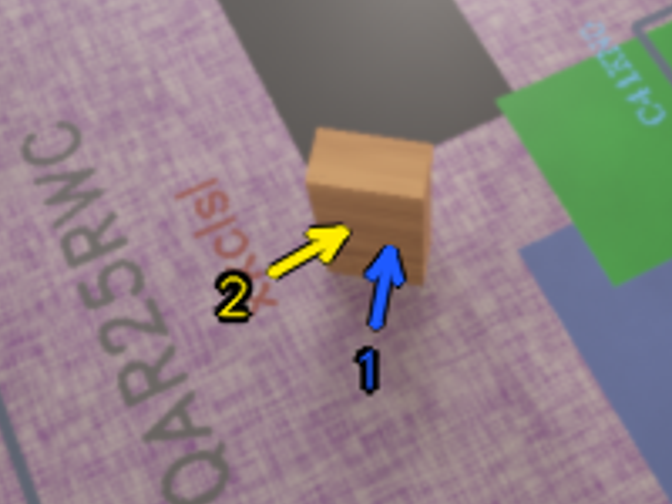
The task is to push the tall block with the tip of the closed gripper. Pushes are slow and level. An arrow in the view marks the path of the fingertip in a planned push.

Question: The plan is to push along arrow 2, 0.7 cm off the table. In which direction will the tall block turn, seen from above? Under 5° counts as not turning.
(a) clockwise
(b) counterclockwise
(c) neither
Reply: a
